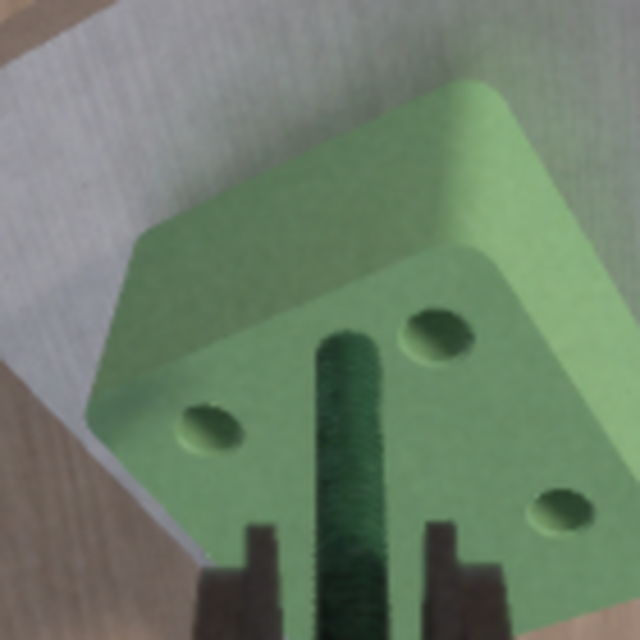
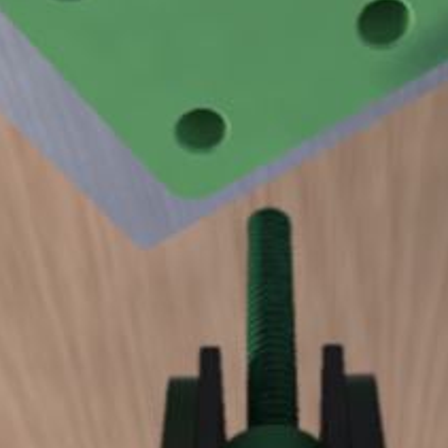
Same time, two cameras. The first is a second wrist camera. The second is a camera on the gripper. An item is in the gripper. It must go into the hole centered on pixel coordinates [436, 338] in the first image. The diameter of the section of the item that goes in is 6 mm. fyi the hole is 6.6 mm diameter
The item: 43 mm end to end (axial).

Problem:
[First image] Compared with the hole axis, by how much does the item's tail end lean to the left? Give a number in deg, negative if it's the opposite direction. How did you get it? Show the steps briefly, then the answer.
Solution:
Tip at (347, 353)
30 mm back along its center line: (352, 608)
If it were straight, that would be at (313, 605)
The difference has a component of 38.9 px to the right
At about 12.92 px/mm, that's 38.9 / 12.92 = 3.0 mm
Its tail end leans asin(3.0 / 30) = 6° that way, so its tip points to the left
Answer: -6

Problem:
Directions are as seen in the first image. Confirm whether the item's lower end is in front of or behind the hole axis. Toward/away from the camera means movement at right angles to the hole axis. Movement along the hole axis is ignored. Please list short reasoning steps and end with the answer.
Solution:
The first image: tip at (347, 353), hole at (436, 338)
The second image: tip at (269, 223), hole at (202, 131)
Let g be the gap along the axis, d the offset away from the first image's camera, and s the offset to the right in the first image
s ≈ -8.1 mm
In the first image it looks 1.9 mm out along the axis: 0.64 g + 0.77 d + 0.03 s = 1.9
In the second image it looks 12.5 mm out along the axis: 0.59 g - 0.8 d - 0.09 s = 12.5
Solving: g = 11.2 mm, d = -6.5 mm
Answer: In front

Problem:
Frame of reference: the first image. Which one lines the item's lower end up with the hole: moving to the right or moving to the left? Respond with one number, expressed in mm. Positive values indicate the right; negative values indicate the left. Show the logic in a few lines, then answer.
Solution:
Tip at (347, 353), hole at (436, 338)
Gap along the axis ≈ 11.2 mm
Pushed straight in, it lands at (358, 276)
Its miss has a component of 83.9 px to the left
Scale that way ≈ 10.42 px/mm
Offset = 83.9 / 10.42 = 8.1 mm
Answer: 8.1
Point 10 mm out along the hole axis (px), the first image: (430, 407)
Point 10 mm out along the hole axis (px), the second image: (207, 179)
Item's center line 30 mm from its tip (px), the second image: (272, 398)
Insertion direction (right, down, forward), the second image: [-0.13, -0.75, 0.65]
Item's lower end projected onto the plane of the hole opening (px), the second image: (260, 169)
